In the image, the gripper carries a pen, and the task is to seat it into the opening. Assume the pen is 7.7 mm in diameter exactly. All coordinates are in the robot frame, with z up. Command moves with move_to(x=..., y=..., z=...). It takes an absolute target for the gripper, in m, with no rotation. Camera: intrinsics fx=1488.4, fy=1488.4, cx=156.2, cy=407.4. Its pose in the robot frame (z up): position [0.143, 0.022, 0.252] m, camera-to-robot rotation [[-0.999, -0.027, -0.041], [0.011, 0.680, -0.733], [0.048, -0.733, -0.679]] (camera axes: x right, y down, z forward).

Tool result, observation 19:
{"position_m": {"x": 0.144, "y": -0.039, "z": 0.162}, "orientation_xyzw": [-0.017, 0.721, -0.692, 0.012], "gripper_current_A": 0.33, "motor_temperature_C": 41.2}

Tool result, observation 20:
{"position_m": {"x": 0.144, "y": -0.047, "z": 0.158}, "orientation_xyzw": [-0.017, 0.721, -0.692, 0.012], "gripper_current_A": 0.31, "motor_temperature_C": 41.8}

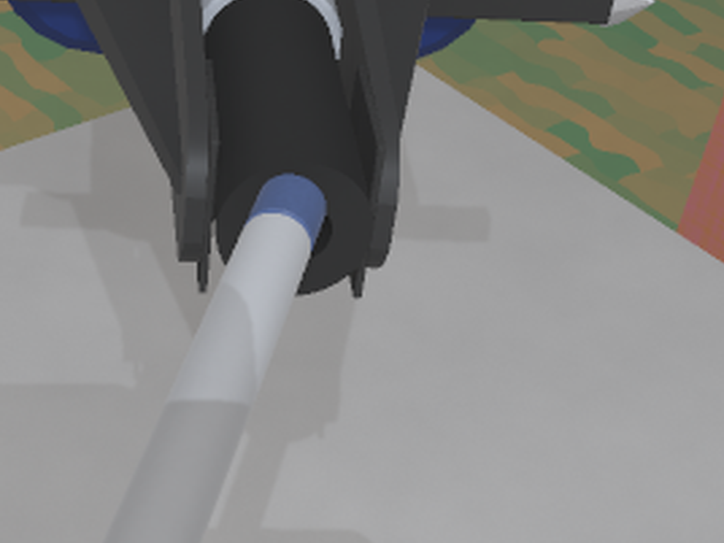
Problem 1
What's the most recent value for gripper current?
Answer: 0.31 A
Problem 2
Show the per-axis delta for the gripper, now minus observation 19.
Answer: {"x": 0.000, "y": -0.008, "z": -0.004}
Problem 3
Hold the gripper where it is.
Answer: move_to(x=0.144, y=-0.047, z=0.158)
